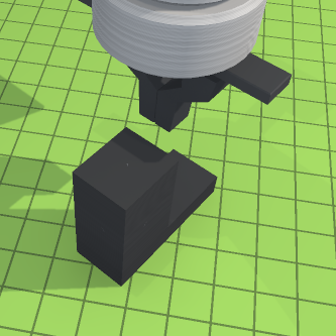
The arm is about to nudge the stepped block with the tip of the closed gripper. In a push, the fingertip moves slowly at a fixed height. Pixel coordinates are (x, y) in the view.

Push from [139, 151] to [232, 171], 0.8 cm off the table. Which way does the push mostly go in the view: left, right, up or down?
right

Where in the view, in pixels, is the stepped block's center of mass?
[133, 206]

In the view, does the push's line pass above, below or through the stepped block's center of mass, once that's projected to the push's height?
Above it

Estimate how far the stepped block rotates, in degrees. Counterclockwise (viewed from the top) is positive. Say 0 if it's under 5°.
-28
